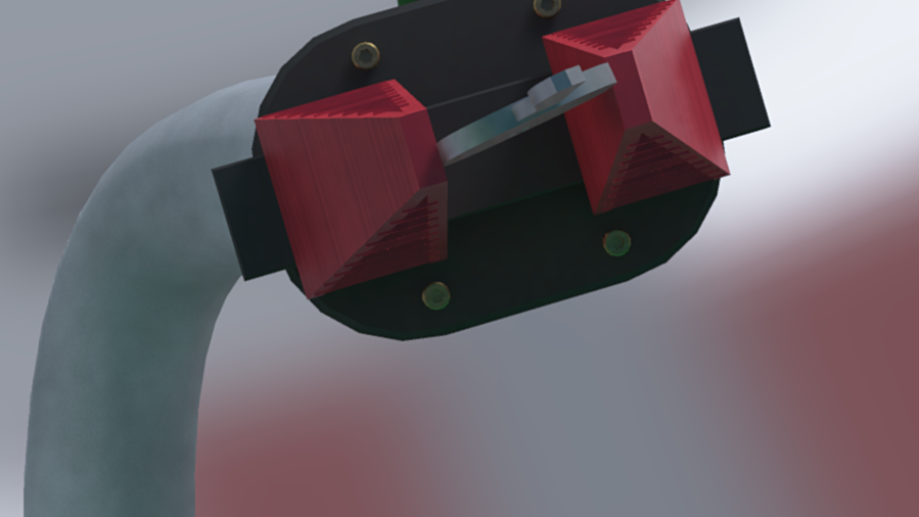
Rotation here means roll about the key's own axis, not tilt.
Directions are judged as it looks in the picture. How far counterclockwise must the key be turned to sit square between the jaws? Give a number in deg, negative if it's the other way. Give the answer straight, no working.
-9
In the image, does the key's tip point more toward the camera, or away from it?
Toward
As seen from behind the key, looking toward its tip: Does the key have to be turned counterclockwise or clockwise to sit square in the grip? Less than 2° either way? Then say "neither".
Counterclockwise
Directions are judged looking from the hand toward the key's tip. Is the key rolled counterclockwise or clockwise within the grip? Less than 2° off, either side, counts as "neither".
Clockwise
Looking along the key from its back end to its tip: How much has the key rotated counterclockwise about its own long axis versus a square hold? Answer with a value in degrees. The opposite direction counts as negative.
-9
